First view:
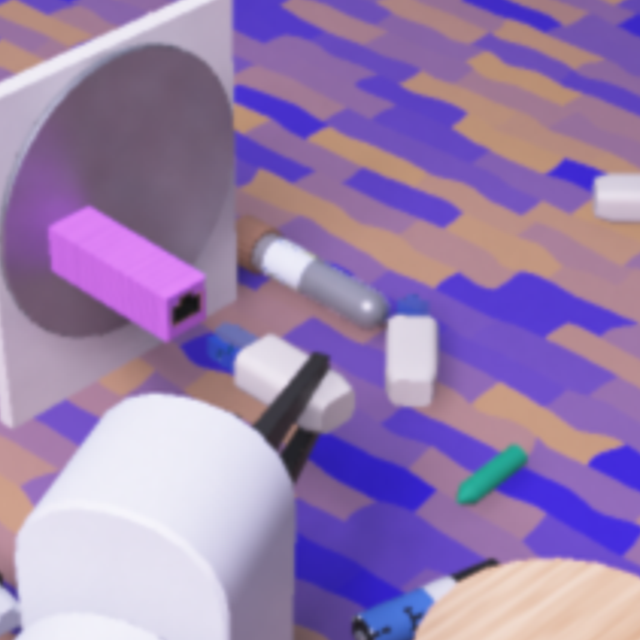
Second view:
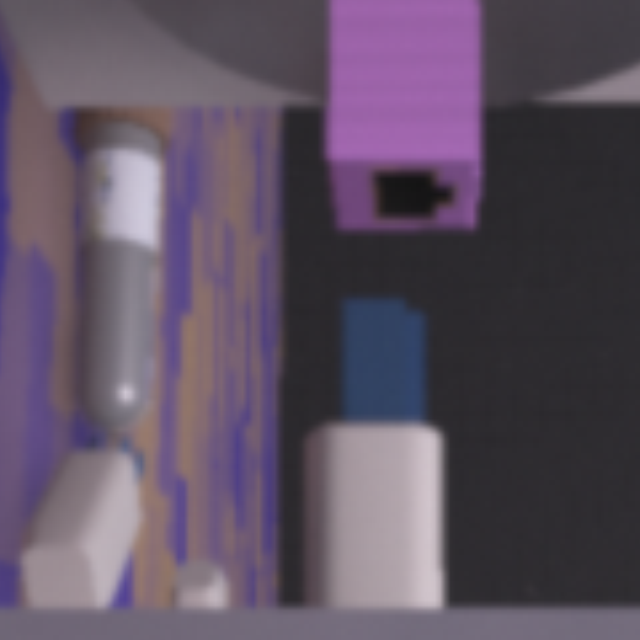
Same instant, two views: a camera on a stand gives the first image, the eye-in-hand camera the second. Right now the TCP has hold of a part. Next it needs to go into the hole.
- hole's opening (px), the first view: (186, 309)
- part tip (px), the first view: (220, 339)
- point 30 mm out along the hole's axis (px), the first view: (254, 350)
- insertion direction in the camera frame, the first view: [-0.73, -0.49, 0.48]
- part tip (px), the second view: (374, 318)
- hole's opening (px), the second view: (404, 195)
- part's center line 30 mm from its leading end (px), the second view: (373, 579)
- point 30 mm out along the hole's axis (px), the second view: (405, 446)
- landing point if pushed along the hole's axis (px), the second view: (374, 195)
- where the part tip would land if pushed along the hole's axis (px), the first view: (186, 318)
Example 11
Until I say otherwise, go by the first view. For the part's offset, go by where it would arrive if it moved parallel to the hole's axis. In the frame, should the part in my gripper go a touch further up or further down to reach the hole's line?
up
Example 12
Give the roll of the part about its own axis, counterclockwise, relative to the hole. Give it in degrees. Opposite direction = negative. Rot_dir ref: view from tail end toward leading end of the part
-1
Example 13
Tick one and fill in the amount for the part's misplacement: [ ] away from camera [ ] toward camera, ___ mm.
Away from camera, 2.5 mm
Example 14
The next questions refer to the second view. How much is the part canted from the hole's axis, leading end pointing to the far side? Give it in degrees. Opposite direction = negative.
0
